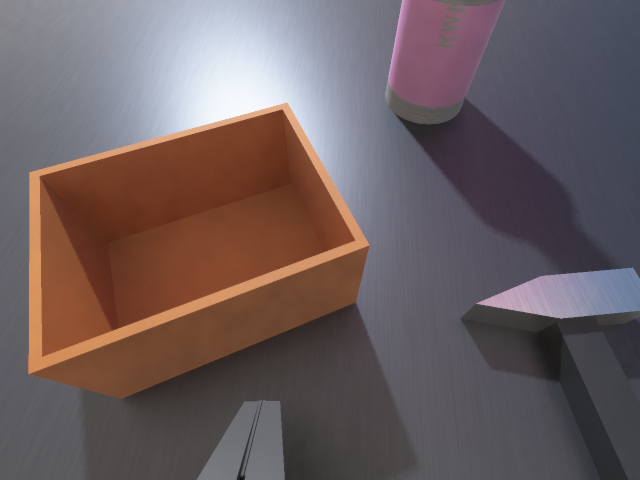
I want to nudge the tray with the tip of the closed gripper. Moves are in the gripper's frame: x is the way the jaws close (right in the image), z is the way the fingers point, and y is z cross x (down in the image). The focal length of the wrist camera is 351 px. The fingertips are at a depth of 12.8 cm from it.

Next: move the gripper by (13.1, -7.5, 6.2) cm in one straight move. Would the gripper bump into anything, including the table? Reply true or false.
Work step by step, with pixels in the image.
Path of the gripper's tip: (263, 413) to (536, 195)
Height above the table: 3.4 cm to 3.7 cm
Nothing is in the way.
Answer: false
